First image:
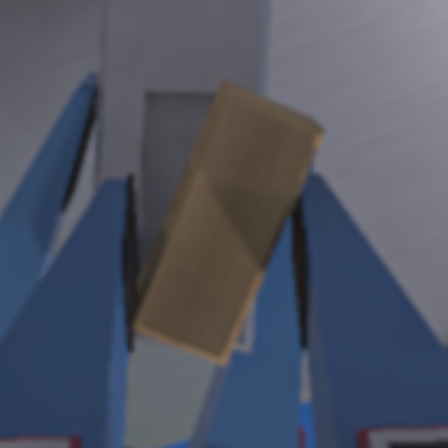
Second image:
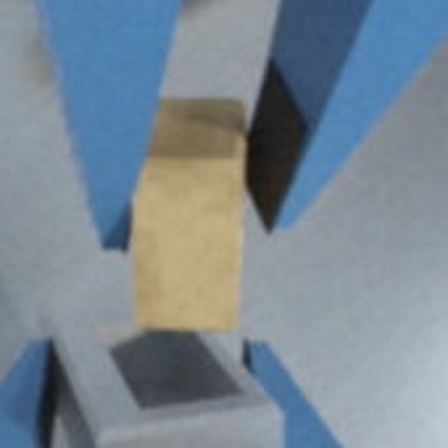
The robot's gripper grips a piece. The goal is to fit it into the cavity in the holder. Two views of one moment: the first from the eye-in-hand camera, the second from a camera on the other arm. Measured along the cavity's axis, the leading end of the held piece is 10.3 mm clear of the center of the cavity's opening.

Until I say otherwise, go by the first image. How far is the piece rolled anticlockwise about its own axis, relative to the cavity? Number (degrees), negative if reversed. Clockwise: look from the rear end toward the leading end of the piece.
-19

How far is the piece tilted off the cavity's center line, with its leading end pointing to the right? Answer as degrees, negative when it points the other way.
-1

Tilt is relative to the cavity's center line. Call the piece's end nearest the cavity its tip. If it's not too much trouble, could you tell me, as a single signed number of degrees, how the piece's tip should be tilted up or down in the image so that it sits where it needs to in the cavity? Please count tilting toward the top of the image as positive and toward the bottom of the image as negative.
-6°

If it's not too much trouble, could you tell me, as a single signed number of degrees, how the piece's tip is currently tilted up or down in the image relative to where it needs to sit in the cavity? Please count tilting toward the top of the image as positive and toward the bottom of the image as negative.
+6°

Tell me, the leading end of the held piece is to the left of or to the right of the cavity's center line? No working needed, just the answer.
Right

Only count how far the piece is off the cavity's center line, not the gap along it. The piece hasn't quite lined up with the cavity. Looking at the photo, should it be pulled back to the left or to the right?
It should be pulled back to the left.

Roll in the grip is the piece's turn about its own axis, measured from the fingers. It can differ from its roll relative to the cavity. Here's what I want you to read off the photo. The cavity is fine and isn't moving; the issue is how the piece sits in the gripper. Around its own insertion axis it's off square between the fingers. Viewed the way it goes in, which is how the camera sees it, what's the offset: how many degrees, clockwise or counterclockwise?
24 degrees clockwise

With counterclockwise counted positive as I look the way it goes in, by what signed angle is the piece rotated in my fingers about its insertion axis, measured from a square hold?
-24°
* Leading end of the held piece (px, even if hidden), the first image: [222, 202]
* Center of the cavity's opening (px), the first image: [187, 203]
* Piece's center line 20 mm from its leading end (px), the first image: [224, 226]
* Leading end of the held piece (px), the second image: [192, 284]
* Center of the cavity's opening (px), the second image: [163, 356]
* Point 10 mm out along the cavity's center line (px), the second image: [159, 293]
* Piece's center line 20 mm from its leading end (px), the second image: [194, 150]
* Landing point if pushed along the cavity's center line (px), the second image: [195, 349]
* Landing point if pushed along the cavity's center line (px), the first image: [222, 198]

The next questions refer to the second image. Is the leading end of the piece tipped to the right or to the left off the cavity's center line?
Left

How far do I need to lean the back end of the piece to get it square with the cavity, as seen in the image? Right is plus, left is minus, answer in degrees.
-3°

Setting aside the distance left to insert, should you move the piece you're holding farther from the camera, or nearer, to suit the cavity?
Nearer
